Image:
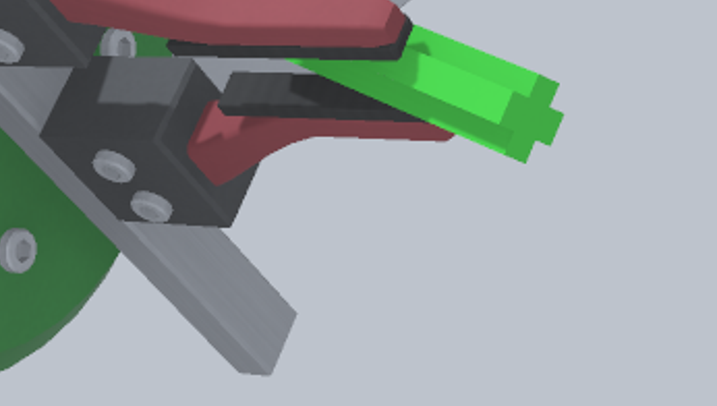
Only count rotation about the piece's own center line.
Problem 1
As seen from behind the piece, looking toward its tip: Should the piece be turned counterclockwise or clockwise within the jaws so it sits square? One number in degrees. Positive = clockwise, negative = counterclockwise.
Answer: -21

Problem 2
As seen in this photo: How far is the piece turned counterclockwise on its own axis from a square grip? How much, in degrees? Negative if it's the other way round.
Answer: 21
